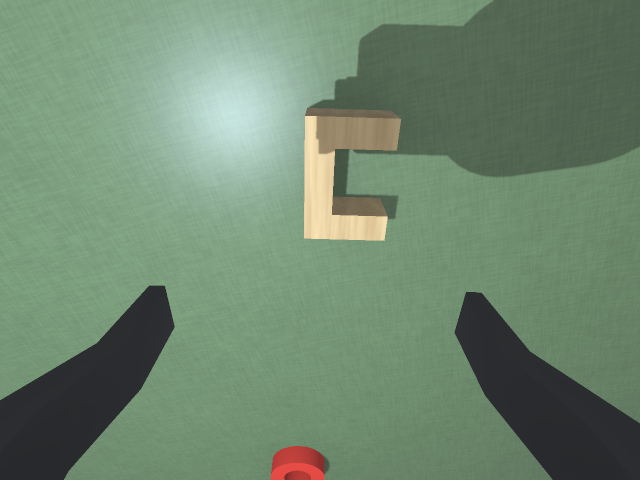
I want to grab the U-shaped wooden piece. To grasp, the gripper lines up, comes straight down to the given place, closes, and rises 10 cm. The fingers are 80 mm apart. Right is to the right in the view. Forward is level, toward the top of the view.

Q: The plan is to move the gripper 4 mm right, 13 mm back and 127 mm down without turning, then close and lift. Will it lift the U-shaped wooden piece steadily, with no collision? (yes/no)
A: no

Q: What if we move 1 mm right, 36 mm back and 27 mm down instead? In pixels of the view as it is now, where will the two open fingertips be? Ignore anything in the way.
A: (218, 334) and (420, 338)
